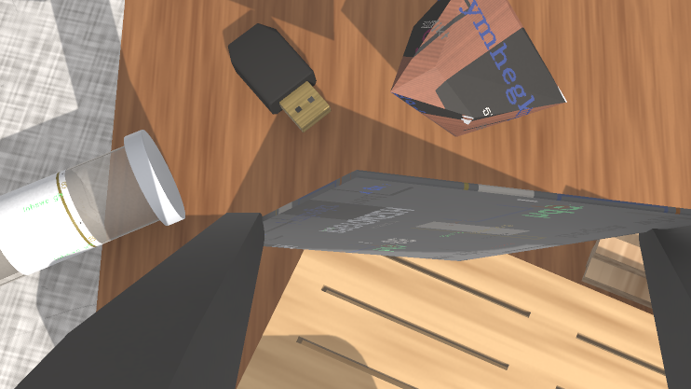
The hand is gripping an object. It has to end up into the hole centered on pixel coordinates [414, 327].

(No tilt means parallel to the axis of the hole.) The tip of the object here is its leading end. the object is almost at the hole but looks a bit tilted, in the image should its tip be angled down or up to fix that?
its tip should be angled down.
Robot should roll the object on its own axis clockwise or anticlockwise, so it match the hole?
clockwise
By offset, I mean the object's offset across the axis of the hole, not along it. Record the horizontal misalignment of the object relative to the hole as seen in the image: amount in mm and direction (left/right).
13.0 mm left
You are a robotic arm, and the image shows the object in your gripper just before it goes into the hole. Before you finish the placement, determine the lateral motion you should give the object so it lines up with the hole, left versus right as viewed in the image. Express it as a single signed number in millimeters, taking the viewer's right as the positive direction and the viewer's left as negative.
+13.0 mm
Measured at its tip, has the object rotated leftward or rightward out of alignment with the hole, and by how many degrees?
Leftward, 25°
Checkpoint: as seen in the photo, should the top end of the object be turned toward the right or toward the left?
left
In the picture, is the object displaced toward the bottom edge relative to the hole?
No
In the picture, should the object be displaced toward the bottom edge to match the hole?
Yes
